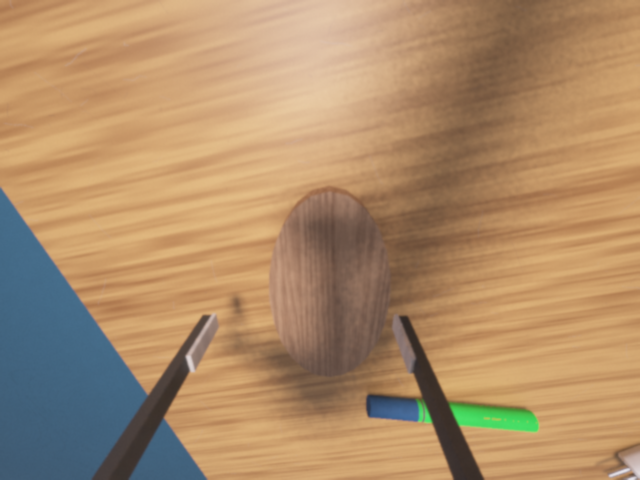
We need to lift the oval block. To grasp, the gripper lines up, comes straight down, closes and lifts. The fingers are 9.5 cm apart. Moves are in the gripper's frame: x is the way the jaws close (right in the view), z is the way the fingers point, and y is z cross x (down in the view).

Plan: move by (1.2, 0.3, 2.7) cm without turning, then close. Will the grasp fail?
No.

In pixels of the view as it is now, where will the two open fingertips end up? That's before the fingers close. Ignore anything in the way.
(253, 295) and (400, 295)

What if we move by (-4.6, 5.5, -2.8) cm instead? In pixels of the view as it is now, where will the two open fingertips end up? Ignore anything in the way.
(127, 438) and (306, 440)

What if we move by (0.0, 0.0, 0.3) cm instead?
(220, 316) and (391, 317)

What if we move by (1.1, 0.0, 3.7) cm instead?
(255, 282) and (395, 283)

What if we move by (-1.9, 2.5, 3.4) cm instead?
(216, 314) and (350, 314)

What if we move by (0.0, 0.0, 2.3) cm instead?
(232, 295) and (383, 295)

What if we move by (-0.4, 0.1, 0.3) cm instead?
(213, 317) and (384, 318)

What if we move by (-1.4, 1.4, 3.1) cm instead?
(218, 305) and (357, 305)
